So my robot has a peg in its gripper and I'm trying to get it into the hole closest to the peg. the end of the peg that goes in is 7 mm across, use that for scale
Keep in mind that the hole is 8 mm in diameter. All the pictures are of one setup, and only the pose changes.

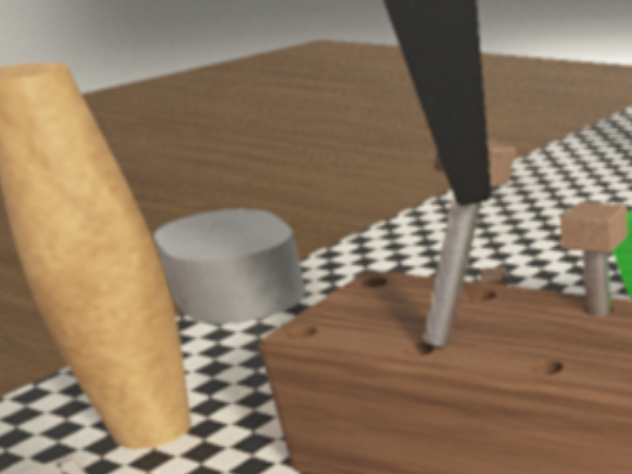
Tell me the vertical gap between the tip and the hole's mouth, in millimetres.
0.9

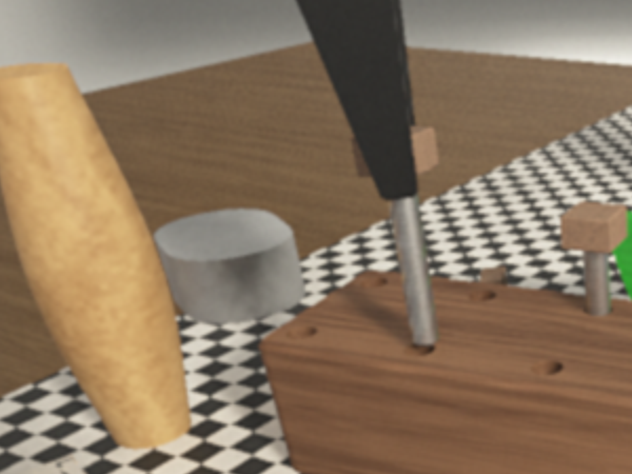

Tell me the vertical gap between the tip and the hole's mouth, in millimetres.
1.5

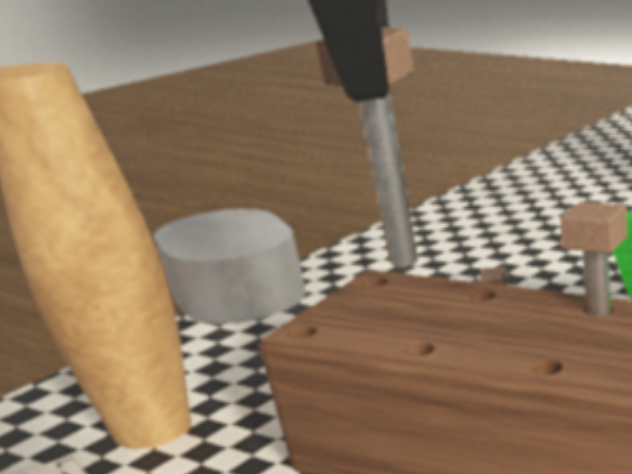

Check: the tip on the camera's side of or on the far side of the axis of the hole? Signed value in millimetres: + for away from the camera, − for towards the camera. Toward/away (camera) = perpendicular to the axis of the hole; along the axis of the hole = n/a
-1.3

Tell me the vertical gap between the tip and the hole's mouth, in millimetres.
23.3

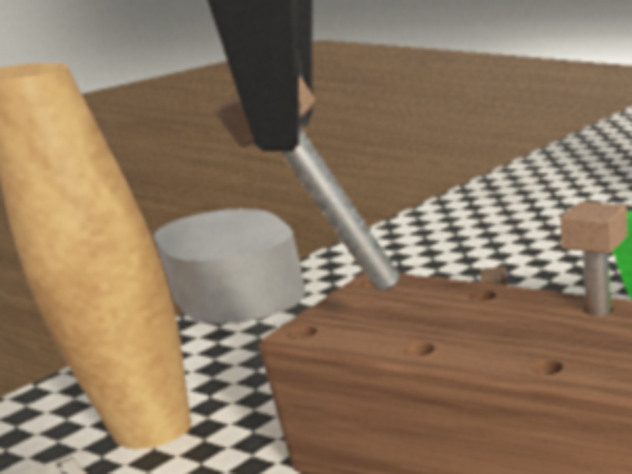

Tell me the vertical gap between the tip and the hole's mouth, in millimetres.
17.9

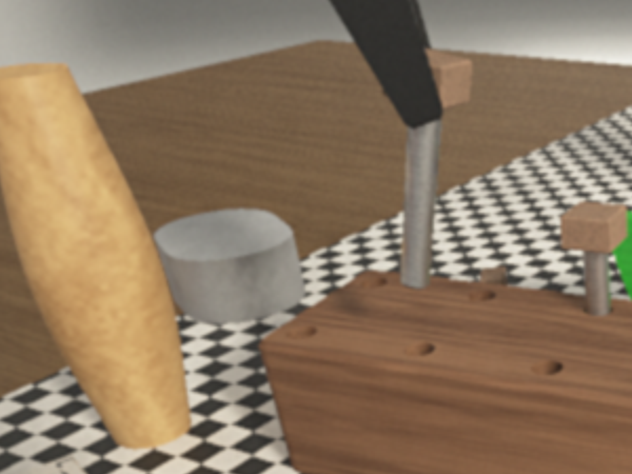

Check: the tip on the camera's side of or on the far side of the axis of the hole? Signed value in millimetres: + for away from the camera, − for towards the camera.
-6.3

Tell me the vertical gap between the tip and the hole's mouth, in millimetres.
19.6

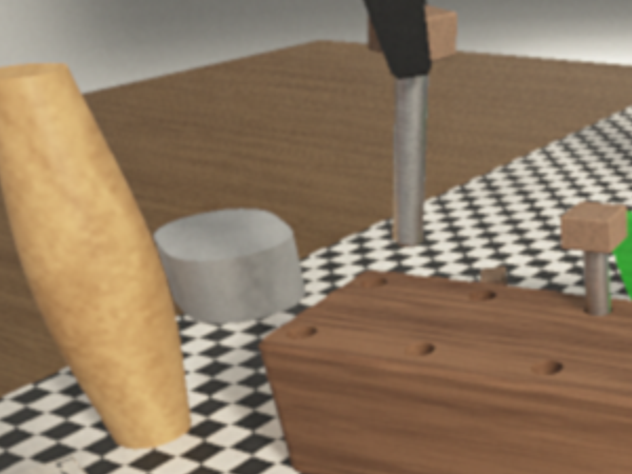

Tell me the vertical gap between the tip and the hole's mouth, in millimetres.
27.9

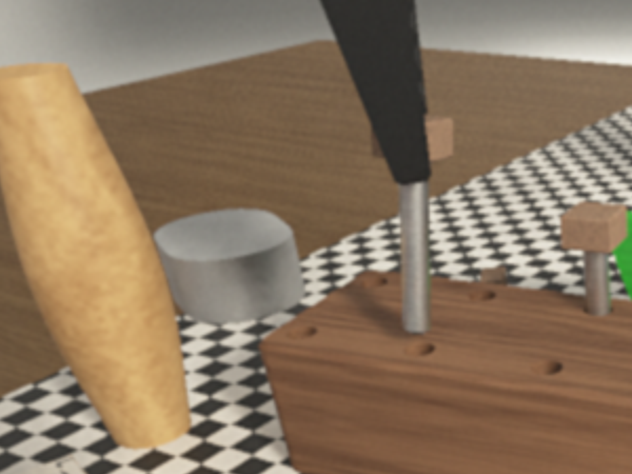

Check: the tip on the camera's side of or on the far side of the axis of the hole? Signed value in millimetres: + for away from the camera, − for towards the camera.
1.8

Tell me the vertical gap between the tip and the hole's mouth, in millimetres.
4.0

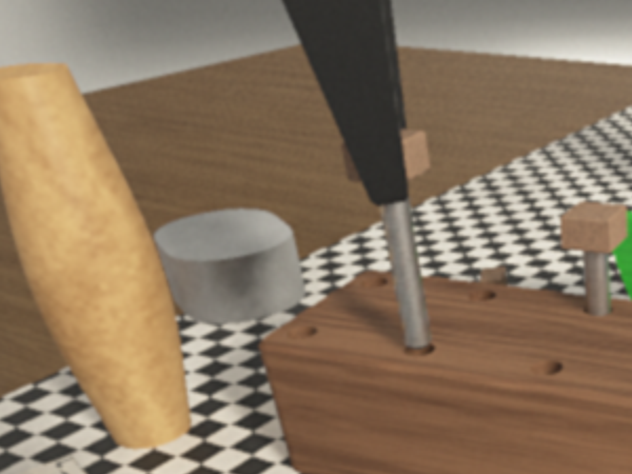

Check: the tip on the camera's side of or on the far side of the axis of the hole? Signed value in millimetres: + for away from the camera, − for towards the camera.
0.0

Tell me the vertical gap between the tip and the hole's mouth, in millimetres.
1.1
